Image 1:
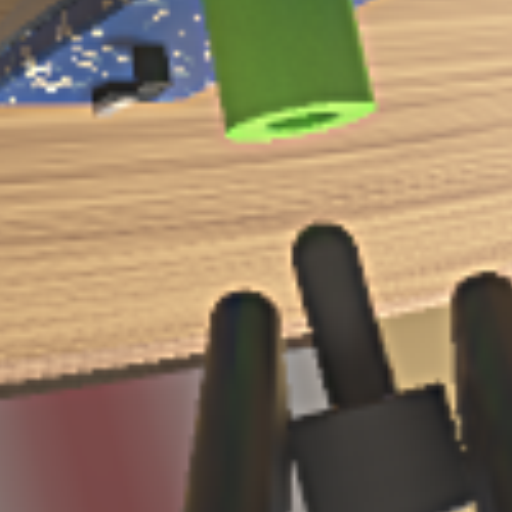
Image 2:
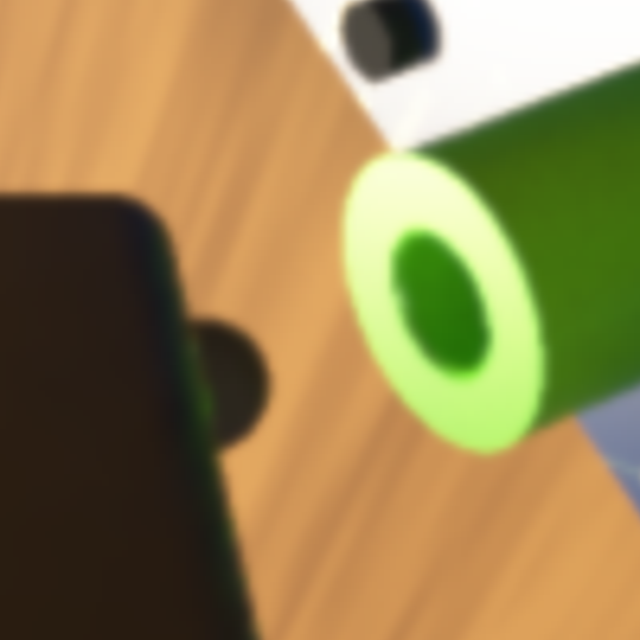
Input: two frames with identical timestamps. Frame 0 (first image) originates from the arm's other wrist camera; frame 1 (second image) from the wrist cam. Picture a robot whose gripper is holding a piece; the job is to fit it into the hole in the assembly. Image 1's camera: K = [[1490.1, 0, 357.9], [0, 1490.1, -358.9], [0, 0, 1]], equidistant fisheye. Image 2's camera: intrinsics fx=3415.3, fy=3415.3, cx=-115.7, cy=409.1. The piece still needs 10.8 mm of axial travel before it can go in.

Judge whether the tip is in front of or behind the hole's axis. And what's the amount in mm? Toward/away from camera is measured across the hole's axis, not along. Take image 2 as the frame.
0.3 mm behind

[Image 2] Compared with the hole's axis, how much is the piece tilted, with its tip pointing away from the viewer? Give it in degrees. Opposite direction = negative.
-1
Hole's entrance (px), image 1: (301, 122)
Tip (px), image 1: (316, 223)
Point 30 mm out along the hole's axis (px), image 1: (361, 401)
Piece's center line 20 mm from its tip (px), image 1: (364, 407)
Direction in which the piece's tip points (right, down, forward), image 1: [-0.25, -0.85, 0.46]
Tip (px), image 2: (257, 360)
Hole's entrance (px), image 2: (439, 304)
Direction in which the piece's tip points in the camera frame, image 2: [0.85, -0.38, 0.36]
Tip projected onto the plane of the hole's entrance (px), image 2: (430, 288)
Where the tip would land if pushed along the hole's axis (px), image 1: (295, 124)
